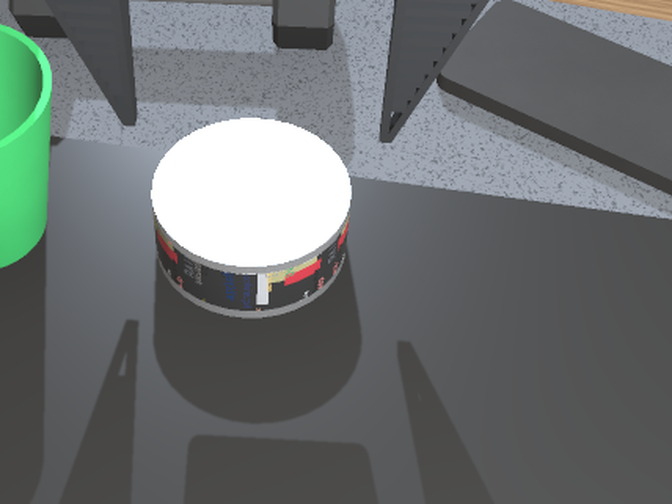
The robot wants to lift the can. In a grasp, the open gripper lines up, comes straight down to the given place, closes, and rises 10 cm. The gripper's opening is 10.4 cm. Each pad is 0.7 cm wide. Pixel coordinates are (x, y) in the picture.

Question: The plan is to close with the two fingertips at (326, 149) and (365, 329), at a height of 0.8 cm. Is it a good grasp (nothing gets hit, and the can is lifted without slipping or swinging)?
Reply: No.
